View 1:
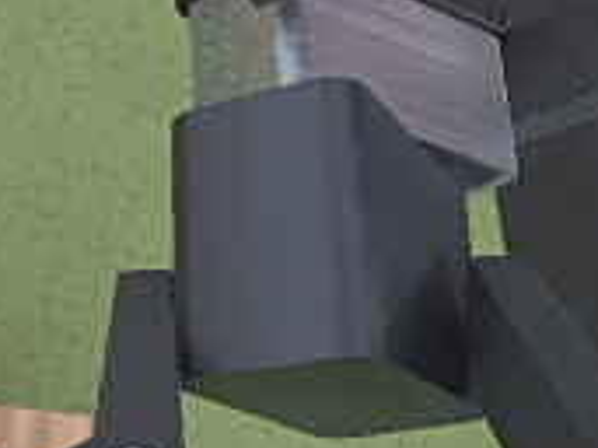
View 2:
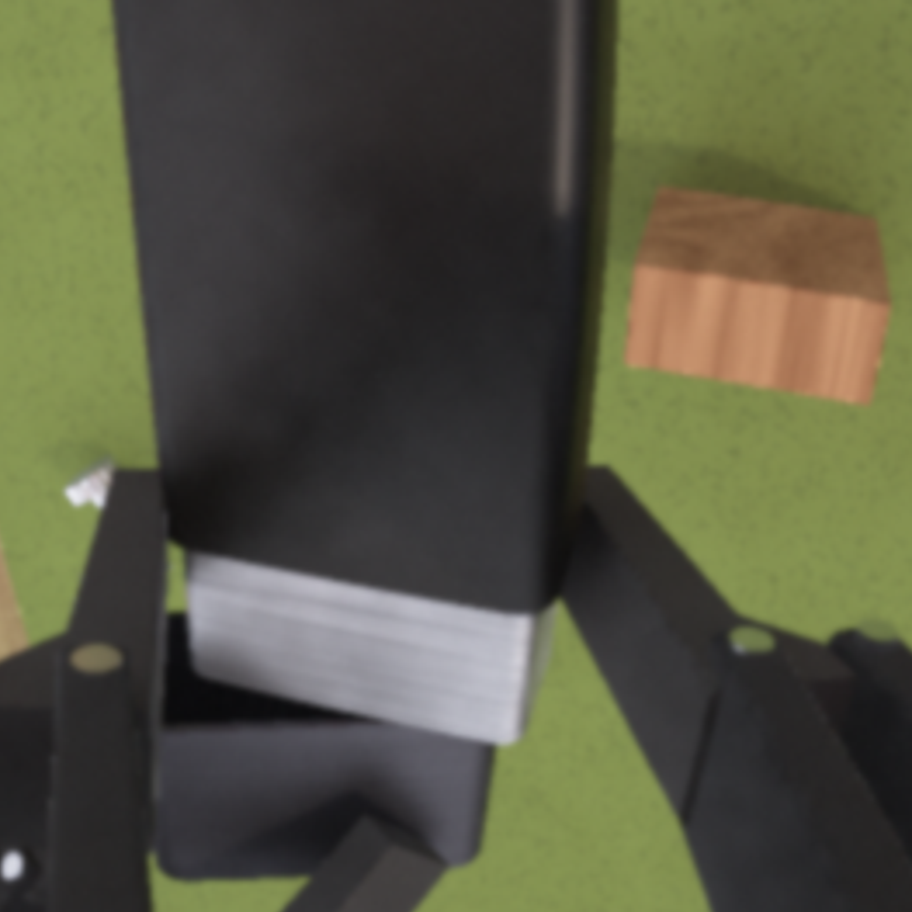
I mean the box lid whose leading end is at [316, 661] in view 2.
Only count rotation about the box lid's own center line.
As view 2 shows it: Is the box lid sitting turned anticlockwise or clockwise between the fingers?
Clockwise
